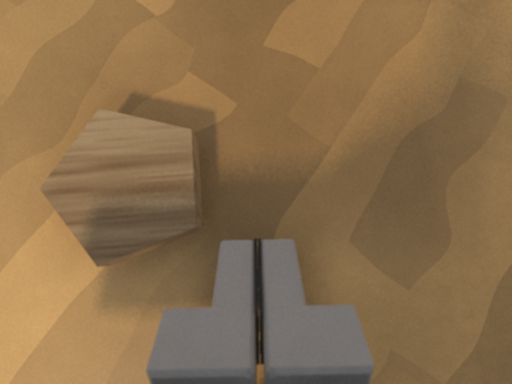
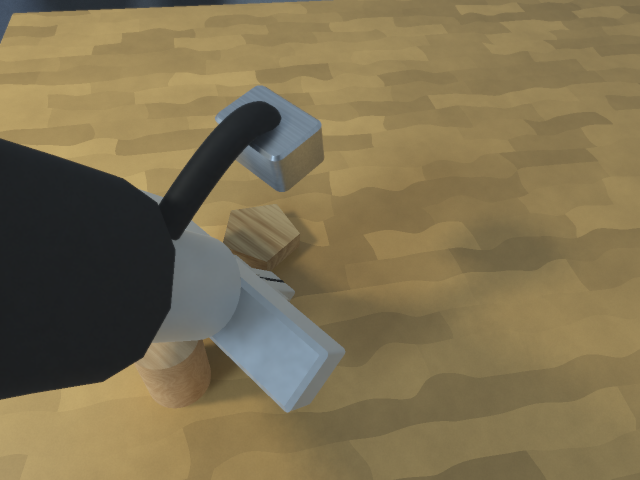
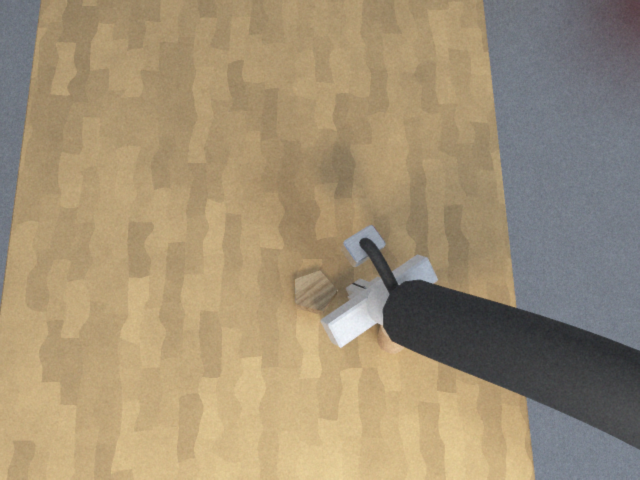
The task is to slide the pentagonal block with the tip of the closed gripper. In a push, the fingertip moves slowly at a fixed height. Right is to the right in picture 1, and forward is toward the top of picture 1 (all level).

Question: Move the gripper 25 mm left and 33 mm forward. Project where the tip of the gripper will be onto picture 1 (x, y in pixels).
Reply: [187, 168]

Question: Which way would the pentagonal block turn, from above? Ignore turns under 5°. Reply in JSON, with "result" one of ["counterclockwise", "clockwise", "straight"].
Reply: {"result": "counterclockwise"}

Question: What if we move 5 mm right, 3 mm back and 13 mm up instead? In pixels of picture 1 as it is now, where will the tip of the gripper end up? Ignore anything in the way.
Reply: [275, 277]

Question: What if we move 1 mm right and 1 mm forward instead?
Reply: [262, 259]
